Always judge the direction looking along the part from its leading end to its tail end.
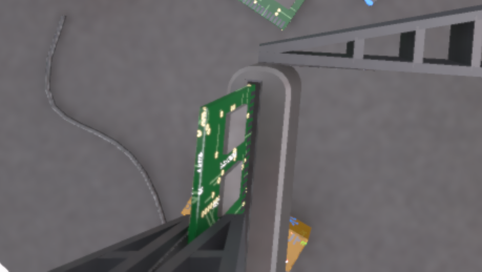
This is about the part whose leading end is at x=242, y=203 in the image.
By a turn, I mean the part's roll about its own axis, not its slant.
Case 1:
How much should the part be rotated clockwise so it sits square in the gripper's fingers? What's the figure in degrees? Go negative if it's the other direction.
5
